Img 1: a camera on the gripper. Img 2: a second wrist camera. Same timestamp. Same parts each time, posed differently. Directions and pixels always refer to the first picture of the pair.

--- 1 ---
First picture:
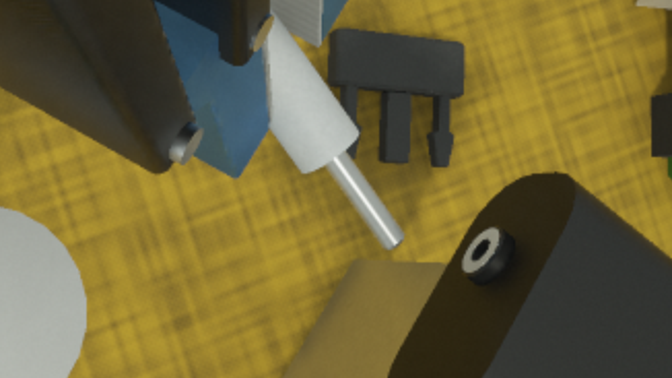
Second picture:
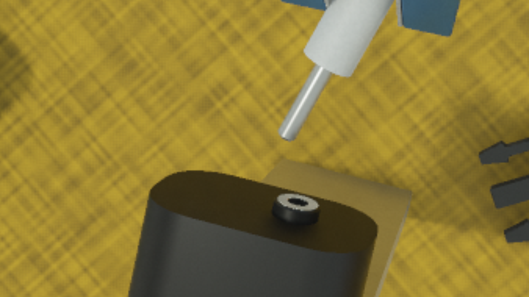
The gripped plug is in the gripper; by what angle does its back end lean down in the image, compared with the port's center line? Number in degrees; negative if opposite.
-17

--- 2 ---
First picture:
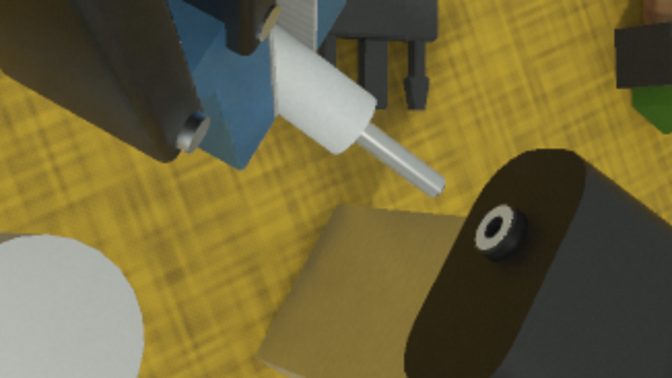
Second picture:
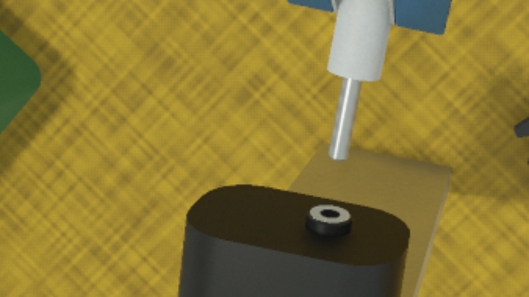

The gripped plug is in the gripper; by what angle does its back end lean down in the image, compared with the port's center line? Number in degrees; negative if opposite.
-1

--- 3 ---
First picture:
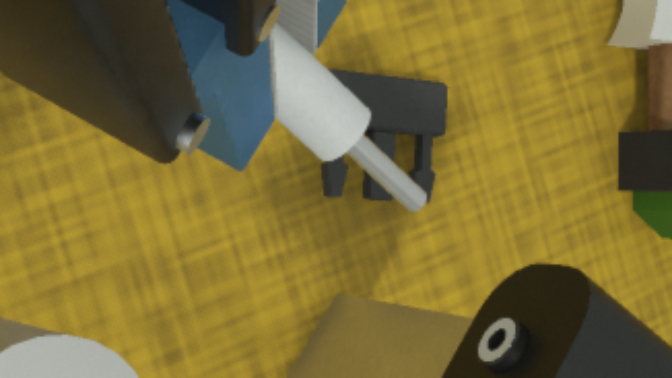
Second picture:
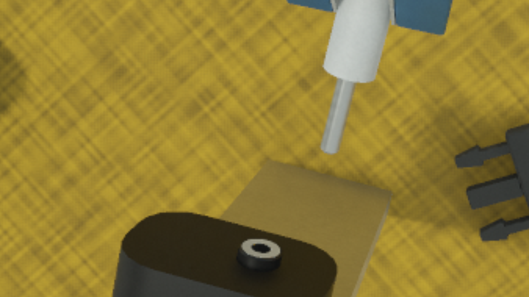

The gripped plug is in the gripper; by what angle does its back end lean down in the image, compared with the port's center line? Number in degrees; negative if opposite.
-3

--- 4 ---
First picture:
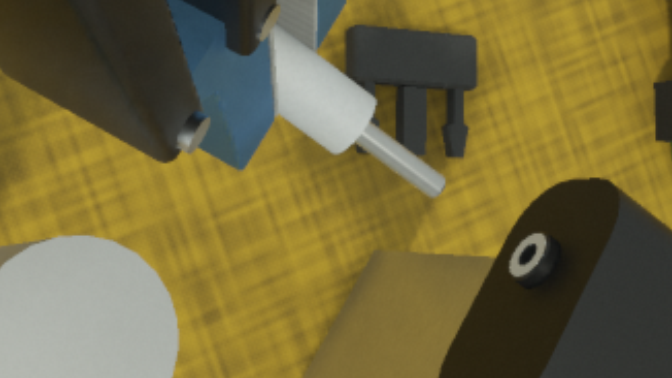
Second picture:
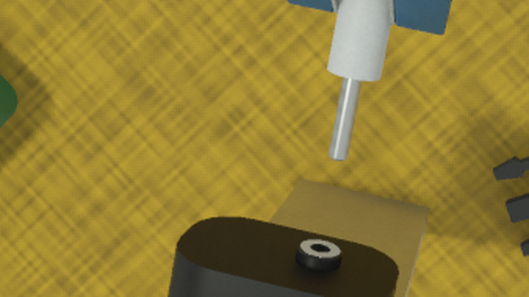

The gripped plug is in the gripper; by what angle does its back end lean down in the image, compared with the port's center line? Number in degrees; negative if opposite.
0

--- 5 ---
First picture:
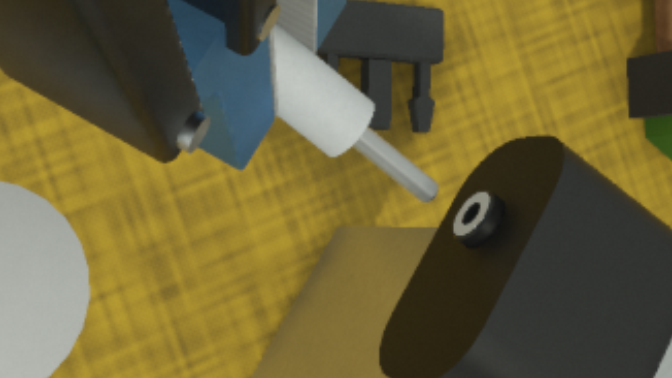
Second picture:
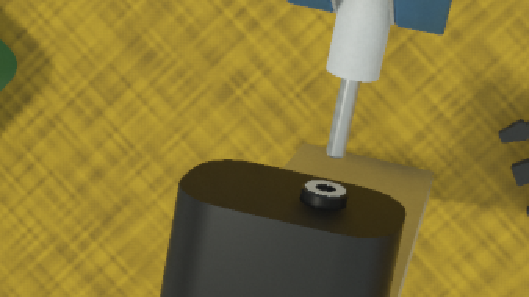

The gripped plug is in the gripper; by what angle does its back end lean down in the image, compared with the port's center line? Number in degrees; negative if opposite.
-2
